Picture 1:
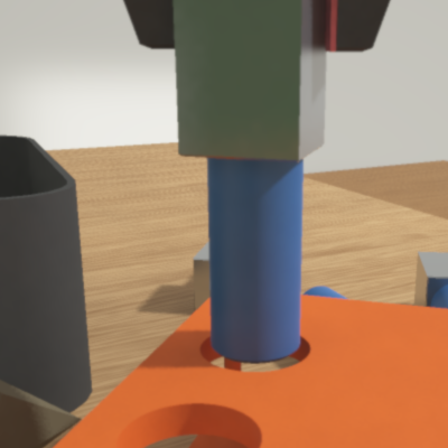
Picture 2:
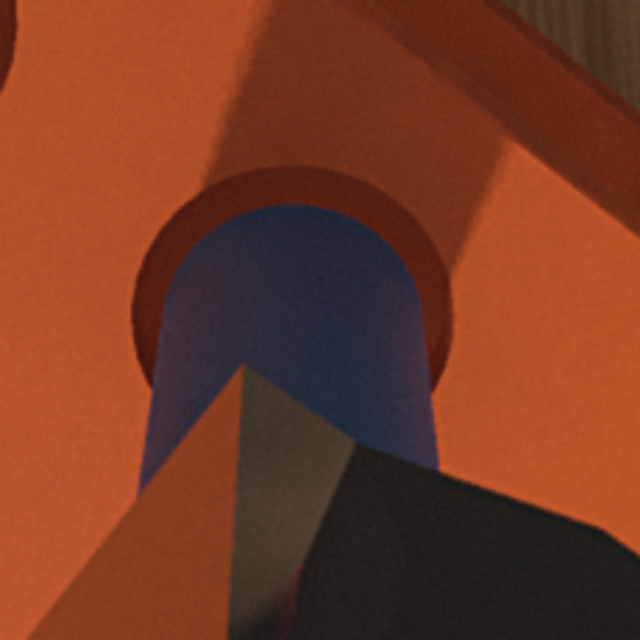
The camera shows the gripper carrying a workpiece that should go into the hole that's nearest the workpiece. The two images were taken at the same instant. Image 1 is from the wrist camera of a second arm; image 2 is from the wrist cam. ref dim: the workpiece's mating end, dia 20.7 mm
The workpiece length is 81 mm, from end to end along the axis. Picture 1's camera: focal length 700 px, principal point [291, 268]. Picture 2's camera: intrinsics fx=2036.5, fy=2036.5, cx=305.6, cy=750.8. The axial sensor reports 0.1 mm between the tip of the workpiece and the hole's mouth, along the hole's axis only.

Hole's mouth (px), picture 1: [255, 347]
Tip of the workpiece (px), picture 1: [255, 346]
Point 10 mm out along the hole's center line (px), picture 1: [255, 307]
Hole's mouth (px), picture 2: [292, 324]
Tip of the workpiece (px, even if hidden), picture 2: [292, 324]
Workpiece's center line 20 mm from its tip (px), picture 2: [291, 437]
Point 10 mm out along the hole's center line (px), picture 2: [292, 377]
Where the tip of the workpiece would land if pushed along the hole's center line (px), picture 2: [292, 324]
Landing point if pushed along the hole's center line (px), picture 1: [255, 347]
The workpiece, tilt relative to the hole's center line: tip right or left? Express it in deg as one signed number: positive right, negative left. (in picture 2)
0
